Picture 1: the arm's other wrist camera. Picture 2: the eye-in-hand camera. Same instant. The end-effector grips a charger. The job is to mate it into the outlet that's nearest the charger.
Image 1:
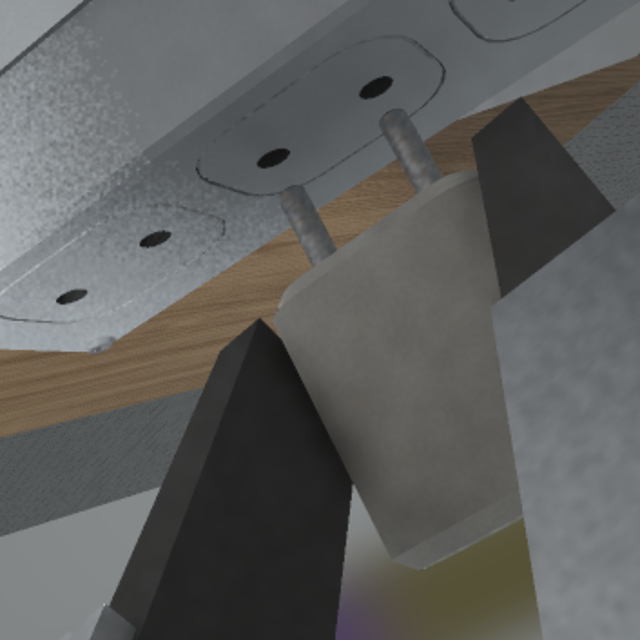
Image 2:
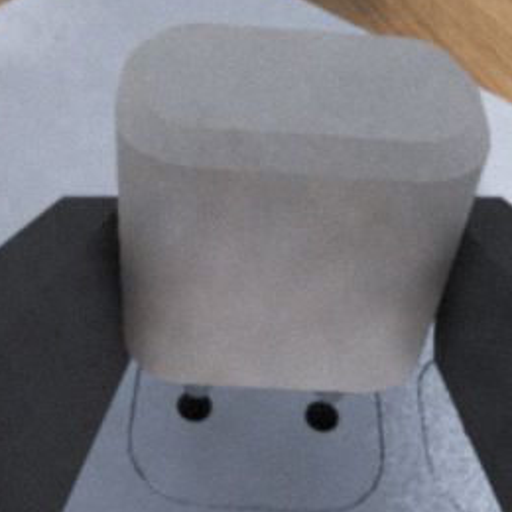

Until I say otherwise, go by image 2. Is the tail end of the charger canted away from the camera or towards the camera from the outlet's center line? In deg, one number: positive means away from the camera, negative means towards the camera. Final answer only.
-1

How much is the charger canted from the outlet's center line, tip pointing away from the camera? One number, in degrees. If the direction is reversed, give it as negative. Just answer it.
1

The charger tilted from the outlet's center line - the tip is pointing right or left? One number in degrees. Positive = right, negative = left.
3

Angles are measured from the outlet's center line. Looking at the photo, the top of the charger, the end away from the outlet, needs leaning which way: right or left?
right
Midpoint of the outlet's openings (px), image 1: [323, 124]
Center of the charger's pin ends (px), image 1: [339, 154]
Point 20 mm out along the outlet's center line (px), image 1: [379, 241]
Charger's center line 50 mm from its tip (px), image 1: [506, 459]
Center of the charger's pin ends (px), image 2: [263, 388]
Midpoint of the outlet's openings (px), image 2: [258, 411]
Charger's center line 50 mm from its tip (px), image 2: [299, 132]
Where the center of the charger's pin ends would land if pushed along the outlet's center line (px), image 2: [258, 408]
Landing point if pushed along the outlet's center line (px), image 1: [324, 124]
